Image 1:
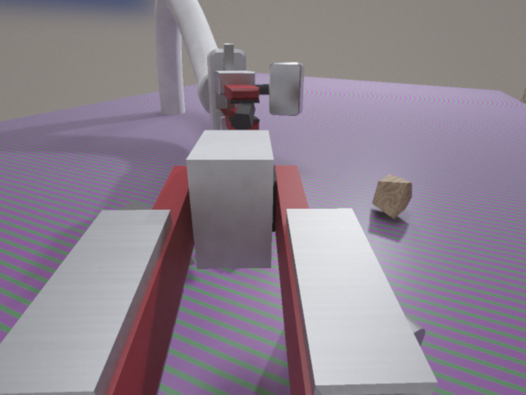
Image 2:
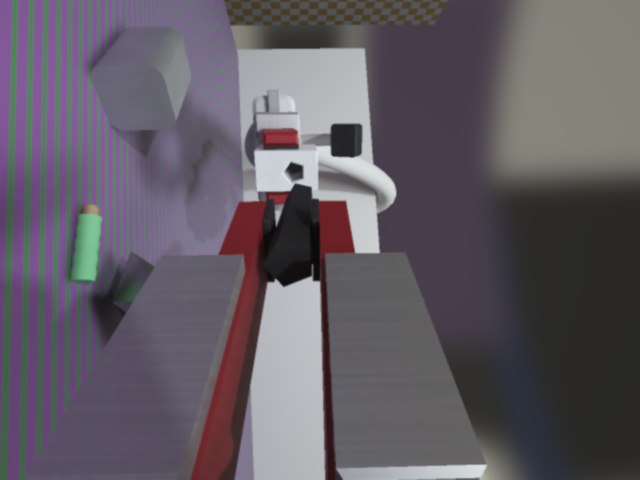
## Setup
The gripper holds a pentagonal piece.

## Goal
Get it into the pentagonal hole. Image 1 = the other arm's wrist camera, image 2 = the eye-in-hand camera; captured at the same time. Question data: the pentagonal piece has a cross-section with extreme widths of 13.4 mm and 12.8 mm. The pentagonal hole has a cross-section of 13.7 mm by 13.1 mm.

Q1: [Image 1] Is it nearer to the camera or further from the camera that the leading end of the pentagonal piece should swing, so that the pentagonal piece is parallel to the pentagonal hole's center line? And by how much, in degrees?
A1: Further, 1.6°
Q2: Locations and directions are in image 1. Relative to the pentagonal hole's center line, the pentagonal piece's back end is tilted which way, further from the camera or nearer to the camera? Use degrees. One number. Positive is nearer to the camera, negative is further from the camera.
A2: -1.6
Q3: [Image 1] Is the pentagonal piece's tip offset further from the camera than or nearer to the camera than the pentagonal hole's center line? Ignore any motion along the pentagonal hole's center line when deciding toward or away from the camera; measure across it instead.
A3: Nearer
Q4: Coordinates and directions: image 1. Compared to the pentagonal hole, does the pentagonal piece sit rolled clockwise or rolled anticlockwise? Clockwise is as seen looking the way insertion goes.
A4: Anticlockwise
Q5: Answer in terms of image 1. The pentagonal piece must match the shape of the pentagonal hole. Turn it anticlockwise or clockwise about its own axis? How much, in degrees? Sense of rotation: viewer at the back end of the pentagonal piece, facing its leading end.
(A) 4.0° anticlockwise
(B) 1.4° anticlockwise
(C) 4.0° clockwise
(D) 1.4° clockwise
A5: C
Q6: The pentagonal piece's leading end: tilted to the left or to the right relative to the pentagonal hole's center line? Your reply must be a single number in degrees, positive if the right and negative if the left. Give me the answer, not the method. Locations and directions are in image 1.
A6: -2.1
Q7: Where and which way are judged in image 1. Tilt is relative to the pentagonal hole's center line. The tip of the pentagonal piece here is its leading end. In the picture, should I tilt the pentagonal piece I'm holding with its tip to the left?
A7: No
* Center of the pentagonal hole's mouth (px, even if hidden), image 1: x=235, y=165
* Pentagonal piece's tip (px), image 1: x=241, y=122
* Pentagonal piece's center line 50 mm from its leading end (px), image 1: x=245, y=111
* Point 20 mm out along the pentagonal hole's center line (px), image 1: x=238, y=151
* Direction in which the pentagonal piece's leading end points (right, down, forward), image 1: [0.00, 0.38, -0.93]
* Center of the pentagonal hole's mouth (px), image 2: x=294, y=172
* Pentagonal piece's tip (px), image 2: x=300, y=196
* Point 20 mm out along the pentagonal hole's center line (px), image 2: x=293, y=178
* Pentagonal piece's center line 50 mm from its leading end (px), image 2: x=296, y=223
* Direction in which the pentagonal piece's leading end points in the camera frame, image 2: [-0.02, -0.29, 0.96]
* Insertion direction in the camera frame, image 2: [-0.06, -0.32, 0.95]
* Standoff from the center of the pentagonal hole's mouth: 68 mm
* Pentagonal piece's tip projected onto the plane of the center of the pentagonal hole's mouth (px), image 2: x=300, y=172
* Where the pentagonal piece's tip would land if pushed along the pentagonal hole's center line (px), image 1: x=235, y=155
